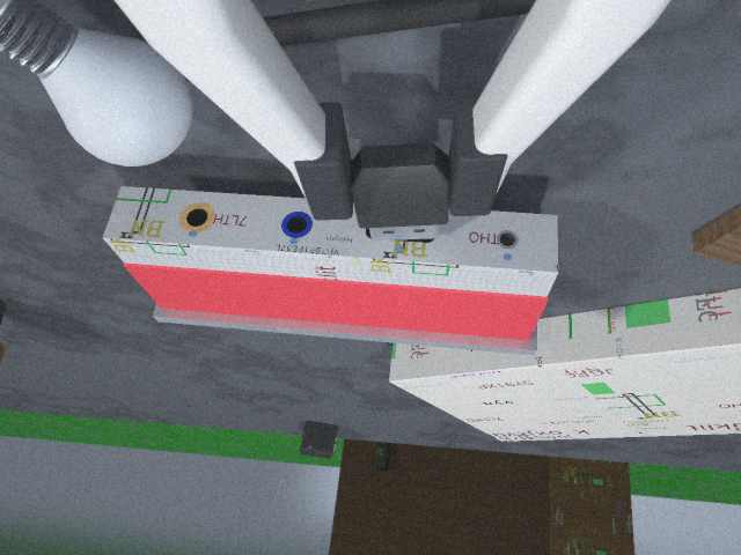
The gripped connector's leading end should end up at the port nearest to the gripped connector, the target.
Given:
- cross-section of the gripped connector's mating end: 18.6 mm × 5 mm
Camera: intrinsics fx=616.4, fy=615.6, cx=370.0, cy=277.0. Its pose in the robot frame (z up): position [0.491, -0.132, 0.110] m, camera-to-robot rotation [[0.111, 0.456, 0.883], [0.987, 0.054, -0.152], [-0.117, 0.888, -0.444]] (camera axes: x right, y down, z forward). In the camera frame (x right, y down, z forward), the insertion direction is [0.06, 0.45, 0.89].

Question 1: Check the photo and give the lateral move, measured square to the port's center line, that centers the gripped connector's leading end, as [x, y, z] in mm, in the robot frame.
[-0.1, -1.3, -1.3]
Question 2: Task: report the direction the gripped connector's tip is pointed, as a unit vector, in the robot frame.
[1.00, -0.02, 0.00]
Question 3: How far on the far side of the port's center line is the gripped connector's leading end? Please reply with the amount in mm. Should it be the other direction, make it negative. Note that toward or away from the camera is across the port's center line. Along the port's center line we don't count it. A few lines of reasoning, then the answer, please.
Tip at (404, 232), port at (400, 231)
Gap along the axis ≈ 2.1 mm
Pushed straight in, it lands at (404, 236)
Its miss has a component of 4.5 px toward the camera
Scale that way ≈ 3.09 px/mm
Offset = 4.5 / 3.09 = 1.5 mm
=> -1.5
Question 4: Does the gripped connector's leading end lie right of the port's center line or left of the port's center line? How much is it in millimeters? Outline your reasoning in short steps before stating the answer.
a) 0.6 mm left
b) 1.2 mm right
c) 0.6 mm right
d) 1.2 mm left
Tip at (404, 232), port at (400, 231)
Gap along the axis ≈ 2.1 mm
Pushed straight in, it lands at (404, 236)
Its miss has a component of 4.2 px right
Scale that way ≈ 3.61 px/mm
Offset = 4.2 / 3.61 = 1.2 mm
=> b
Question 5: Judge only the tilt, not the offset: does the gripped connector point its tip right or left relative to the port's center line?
Right
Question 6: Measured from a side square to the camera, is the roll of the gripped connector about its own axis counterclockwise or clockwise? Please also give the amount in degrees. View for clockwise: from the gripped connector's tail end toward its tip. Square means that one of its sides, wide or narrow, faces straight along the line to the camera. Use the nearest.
3° clockwise
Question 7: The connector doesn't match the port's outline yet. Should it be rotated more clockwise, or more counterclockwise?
It should be rotated more clockwise.
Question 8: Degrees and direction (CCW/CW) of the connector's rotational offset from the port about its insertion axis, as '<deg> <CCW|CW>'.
7 CCW
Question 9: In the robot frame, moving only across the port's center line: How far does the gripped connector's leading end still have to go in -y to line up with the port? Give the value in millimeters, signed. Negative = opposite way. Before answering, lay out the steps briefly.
Move right ≈ -1.2 mm, along [0.05, 0.99, -0.11]
Move away from the camera ≈ 1.5 mm, along [-0.01, -0.11, -0.99]
y: -1.2 × 0.99 + 1.5 × -0.11 = -1.4 mm
=> +1.4
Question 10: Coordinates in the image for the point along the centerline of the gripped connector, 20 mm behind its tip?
(400, 190)
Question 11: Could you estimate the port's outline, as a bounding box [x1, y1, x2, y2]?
[365, 221, 435, 242]
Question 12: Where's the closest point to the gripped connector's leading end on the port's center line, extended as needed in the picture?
(400, 227)
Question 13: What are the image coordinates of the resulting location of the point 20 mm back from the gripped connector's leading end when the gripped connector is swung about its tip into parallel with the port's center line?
(404, 190)
